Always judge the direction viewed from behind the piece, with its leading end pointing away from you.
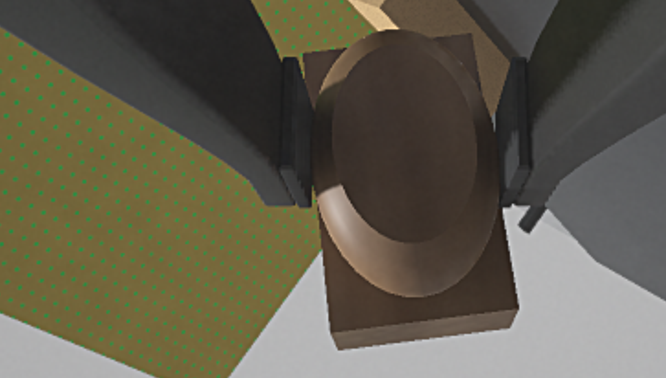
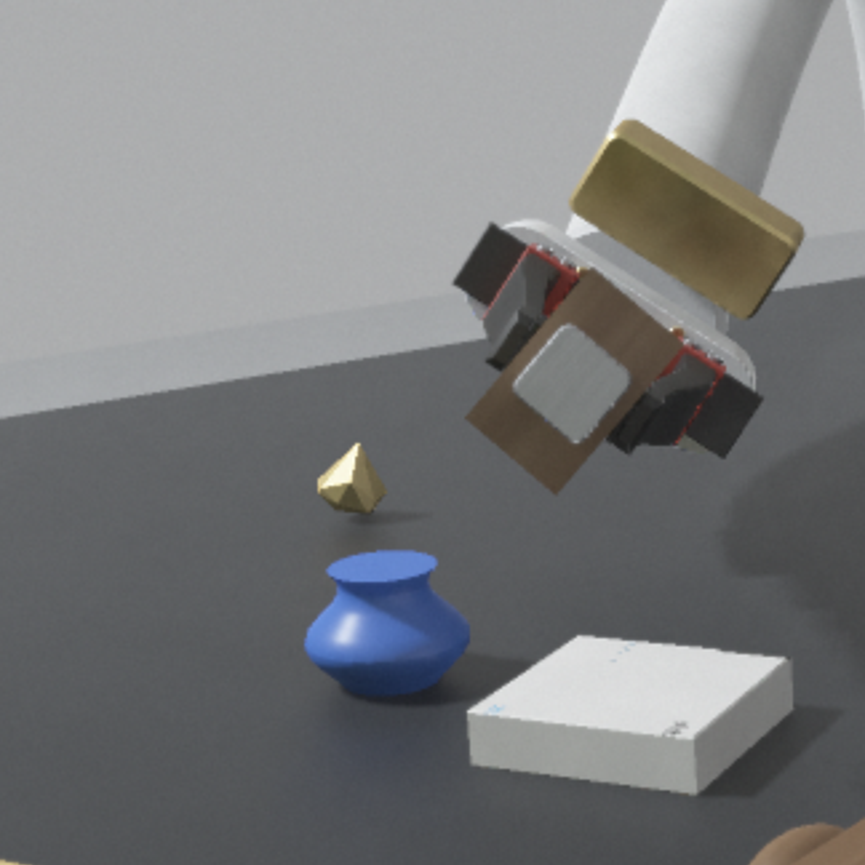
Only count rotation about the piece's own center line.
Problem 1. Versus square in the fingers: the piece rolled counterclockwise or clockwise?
counterclockwise

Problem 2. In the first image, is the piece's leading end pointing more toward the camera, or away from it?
away

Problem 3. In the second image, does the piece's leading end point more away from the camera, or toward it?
toward
